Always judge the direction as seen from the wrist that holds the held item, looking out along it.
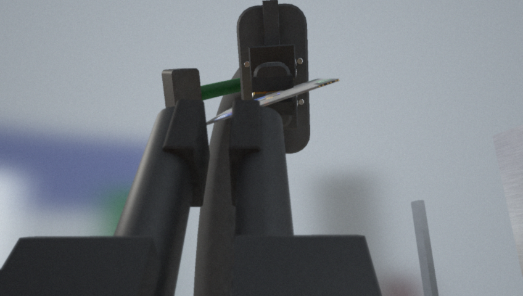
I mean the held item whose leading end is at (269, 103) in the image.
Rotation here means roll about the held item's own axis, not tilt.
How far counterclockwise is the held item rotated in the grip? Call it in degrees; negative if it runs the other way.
-15
